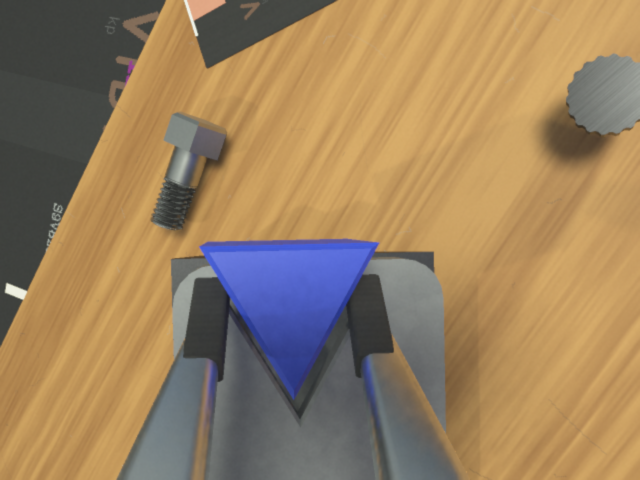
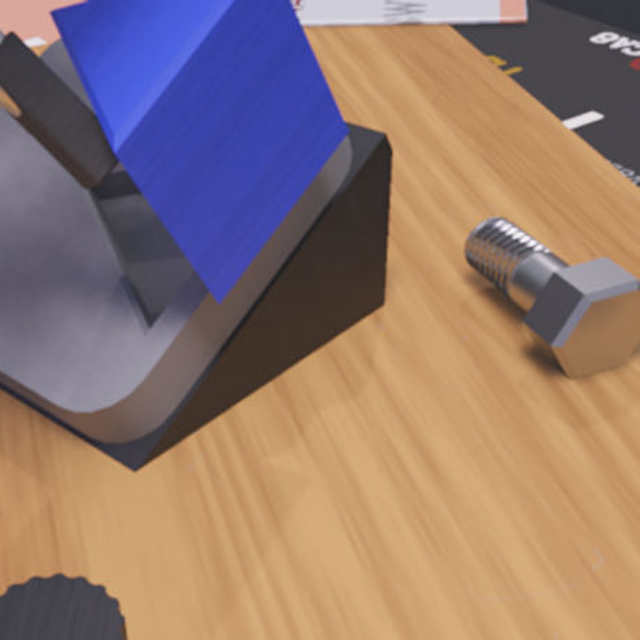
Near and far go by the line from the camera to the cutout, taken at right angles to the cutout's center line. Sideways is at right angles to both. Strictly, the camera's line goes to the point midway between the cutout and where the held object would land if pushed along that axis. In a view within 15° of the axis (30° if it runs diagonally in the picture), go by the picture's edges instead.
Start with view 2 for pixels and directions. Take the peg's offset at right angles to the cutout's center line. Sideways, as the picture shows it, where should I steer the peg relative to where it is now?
Further left
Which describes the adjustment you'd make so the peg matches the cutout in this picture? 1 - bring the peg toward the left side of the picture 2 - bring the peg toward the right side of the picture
1
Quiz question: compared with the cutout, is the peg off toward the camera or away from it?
Toward it
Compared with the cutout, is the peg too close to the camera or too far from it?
Too close
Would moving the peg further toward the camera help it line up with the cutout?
No
